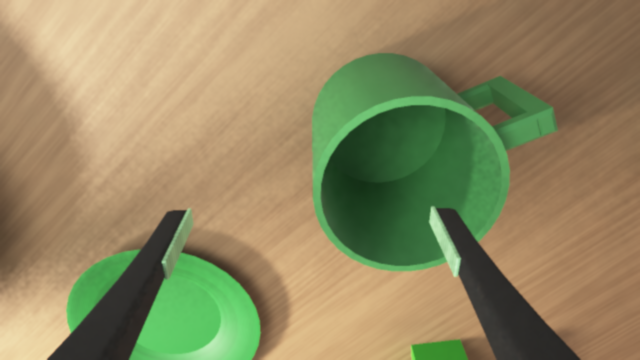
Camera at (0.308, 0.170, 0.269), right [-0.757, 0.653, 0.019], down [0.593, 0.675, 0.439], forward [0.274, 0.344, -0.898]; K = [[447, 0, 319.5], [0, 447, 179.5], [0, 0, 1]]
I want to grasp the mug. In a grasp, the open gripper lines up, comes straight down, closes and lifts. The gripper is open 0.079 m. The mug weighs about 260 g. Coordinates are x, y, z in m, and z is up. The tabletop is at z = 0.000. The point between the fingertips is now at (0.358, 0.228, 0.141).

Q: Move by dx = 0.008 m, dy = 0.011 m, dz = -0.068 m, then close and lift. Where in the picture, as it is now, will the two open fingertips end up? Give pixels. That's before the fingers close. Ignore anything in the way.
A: (232, 168) and (395, 167)

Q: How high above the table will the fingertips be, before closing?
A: 0.072 m

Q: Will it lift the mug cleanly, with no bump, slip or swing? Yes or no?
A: Yes

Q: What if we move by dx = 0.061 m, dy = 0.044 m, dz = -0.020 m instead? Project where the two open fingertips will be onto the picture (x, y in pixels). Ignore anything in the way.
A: (185, 335) and (363, 333)

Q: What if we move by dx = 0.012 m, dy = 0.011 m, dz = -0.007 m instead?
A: (199, 245) and (417, 243)

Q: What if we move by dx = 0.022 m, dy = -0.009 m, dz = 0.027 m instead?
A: (92, 290) and (371, 287)

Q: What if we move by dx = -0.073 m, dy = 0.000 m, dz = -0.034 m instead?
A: (356, 49) and (577, 48)
